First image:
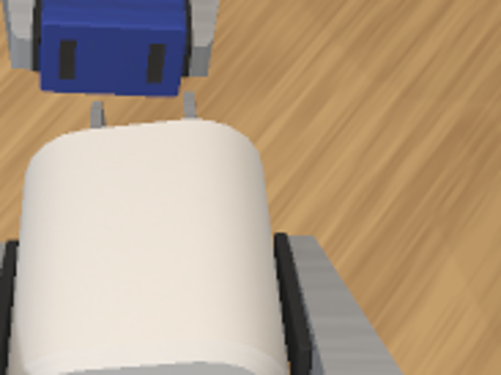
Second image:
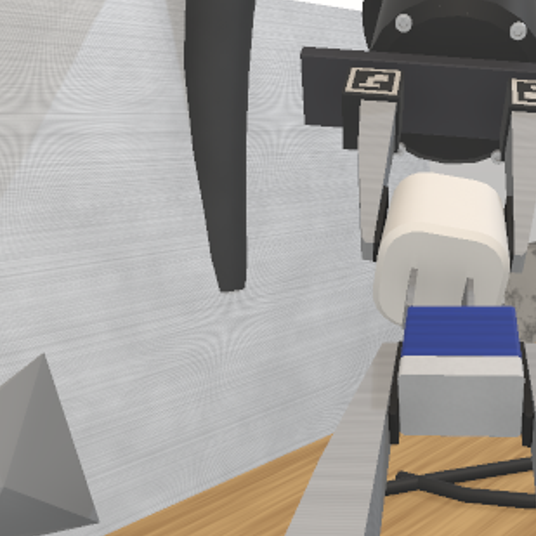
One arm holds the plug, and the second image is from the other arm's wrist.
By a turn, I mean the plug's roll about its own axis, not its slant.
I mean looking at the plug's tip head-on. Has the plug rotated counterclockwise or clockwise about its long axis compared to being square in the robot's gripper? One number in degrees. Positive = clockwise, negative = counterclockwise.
6

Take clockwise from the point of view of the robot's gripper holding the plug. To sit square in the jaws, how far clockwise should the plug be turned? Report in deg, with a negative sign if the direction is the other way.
6
